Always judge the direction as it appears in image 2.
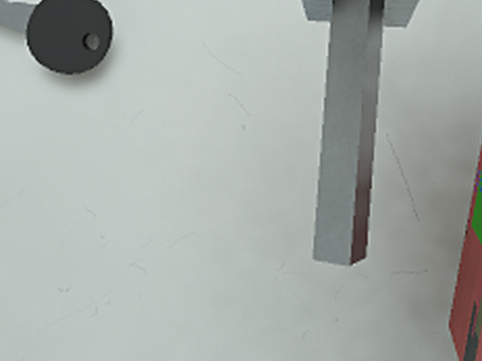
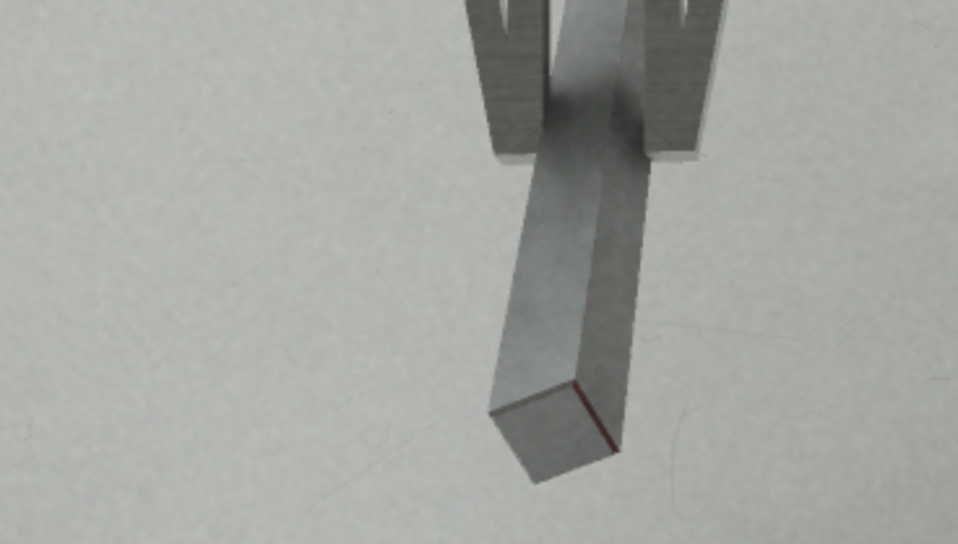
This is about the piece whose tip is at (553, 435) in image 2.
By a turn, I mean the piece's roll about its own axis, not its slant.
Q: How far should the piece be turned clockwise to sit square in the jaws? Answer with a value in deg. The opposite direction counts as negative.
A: 24

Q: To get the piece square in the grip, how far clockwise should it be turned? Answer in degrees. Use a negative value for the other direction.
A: 24
